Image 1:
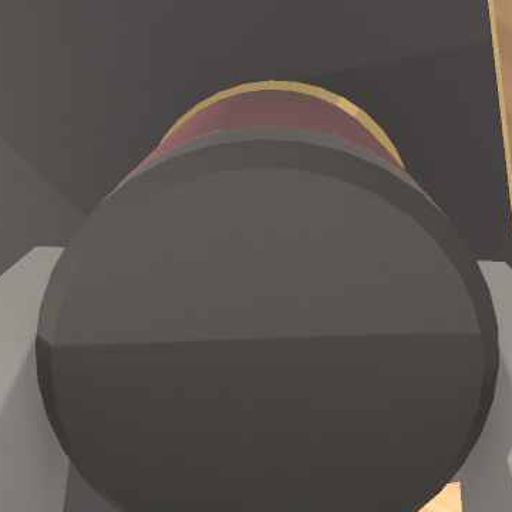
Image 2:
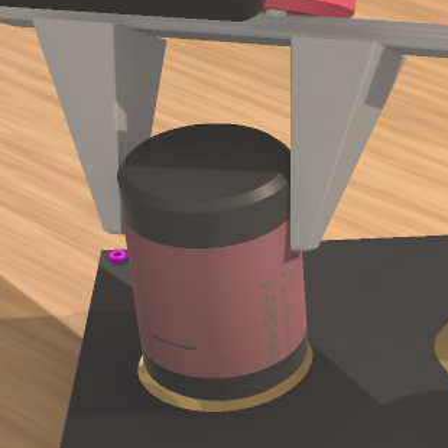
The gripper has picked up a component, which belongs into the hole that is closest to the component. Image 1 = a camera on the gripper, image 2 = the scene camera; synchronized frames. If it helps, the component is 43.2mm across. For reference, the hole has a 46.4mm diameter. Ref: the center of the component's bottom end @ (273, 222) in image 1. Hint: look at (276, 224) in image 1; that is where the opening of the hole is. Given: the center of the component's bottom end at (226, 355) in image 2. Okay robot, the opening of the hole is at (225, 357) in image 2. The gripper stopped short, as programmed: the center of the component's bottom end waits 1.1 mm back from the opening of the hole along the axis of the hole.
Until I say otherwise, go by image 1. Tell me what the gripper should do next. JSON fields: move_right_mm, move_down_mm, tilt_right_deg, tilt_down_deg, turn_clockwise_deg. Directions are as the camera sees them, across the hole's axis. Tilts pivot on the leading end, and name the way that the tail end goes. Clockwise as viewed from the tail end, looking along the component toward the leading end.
{"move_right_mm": 0.6, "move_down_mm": 0.5, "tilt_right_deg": 0, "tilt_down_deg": 0, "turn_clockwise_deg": 0}
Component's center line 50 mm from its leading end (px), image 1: (269, 343)
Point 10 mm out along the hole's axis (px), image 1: (276, 240)
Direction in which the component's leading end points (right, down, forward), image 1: [-0.01, -0.34, 0.94]
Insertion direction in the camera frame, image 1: [-0.01, -0.34, 0.94]
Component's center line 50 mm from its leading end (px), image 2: (209, 192)
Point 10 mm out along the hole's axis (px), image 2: (222, 326)
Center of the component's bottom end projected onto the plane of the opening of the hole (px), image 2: (227, 358)
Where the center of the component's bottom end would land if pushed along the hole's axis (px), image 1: (273, 221)
